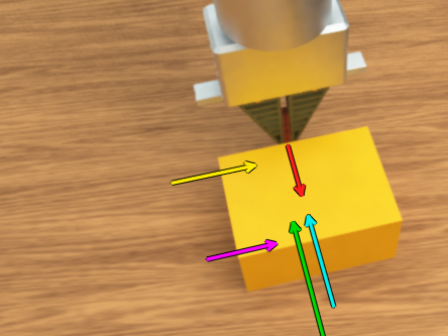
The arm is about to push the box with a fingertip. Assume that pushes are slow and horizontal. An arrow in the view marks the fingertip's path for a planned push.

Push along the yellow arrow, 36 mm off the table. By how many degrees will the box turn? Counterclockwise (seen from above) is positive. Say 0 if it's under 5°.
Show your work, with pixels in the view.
The push goes from (172, 182) to (254, 165).
In the view, it goes mostly right.
The center of mass is at (308, 208). Projected to the push's height, it's at (307, 197).
The push's line passes above the center of mass.
Pushing right, above the center of mass, turns it clockwise.
Answer: -17
